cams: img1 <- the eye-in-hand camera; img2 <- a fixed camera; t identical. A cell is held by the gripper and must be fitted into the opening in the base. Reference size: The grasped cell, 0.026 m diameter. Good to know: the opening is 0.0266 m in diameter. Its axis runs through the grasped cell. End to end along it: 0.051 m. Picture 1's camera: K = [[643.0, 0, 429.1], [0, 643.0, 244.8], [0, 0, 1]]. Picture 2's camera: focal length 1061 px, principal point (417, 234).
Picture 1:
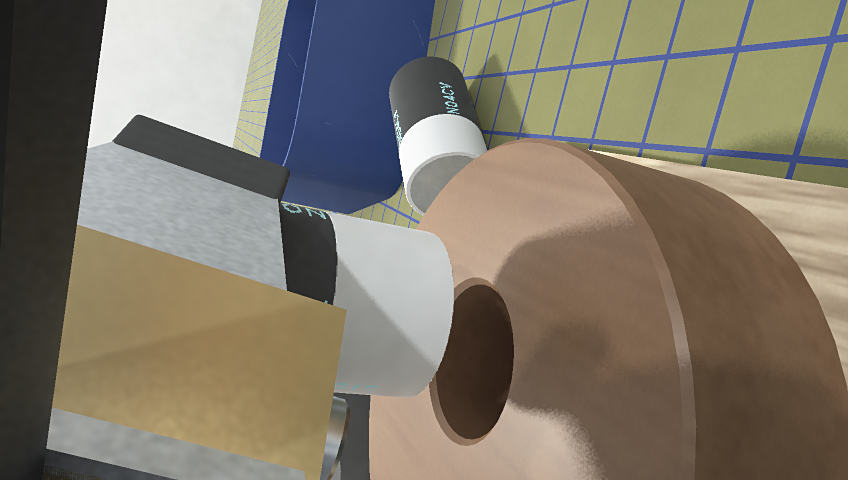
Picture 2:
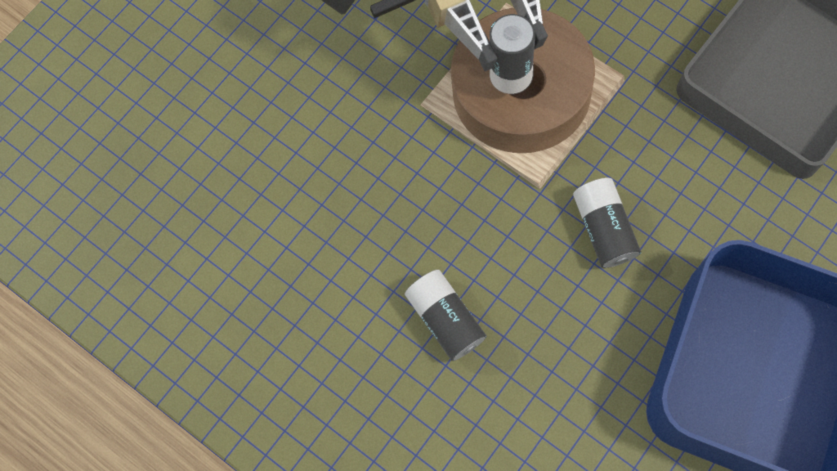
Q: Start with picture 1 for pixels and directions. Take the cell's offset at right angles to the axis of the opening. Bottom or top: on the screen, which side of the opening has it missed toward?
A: top
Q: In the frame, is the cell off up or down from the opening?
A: up
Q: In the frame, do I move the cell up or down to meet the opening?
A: down
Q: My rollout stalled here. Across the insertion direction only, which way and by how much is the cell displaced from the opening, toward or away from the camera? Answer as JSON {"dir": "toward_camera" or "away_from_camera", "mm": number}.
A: {"dir": "toward_camera", "mm": 6.0}
